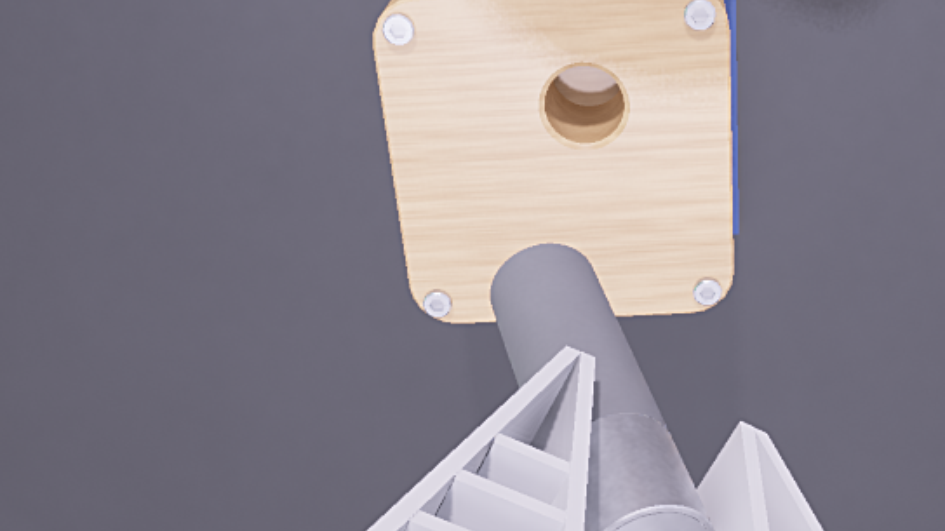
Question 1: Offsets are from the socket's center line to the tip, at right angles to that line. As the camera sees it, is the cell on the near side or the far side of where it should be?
the near side

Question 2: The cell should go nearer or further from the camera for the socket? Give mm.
Further, 3.1 mm.

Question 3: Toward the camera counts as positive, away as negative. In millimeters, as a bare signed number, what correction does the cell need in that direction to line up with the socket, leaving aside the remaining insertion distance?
-3.1

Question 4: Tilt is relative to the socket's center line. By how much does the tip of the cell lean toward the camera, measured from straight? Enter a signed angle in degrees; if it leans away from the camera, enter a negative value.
6°

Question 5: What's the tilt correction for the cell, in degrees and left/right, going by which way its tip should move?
17° right

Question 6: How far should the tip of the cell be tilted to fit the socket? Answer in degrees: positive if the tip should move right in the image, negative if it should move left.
+17°

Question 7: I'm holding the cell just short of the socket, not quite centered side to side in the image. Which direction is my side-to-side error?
Leftward.
